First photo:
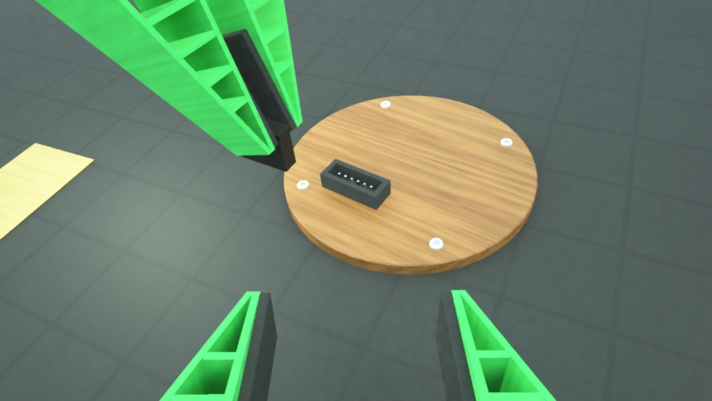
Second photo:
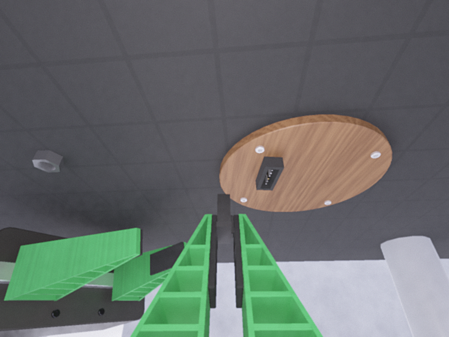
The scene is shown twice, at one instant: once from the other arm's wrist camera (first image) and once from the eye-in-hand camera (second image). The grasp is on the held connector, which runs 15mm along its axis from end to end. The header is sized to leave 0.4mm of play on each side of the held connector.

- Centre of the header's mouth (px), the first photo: [354, 177]
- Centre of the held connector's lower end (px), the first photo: [265, 159]
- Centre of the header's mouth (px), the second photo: [269, 179]
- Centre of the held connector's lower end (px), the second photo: [223, 204]
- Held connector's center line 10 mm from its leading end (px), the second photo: [224, 224]
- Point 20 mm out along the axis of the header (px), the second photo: [273, 211]
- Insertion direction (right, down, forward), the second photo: [0.00, -0.83, 0.55]
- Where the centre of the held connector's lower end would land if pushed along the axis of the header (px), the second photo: [224, 163]
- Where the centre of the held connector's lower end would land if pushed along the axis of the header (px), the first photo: [279, 207]
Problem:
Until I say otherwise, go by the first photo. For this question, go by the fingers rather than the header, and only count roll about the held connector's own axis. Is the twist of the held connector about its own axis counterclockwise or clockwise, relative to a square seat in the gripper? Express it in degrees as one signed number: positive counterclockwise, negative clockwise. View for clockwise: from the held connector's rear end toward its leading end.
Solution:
0
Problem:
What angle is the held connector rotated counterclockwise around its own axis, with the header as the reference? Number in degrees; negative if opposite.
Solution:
5
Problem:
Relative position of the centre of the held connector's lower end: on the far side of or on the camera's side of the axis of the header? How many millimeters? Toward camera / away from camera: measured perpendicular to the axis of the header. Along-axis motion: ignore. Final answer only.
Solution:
Camera's side, 9.2 mm
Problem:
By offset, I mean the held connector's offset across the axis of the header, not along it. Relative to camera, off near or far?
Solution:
Near
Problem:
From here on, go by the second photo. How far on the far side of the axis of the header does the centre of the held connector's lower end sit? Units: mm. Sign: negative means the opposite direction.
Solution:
-19.9
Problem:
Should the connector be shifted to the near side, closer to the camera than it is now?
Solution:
No
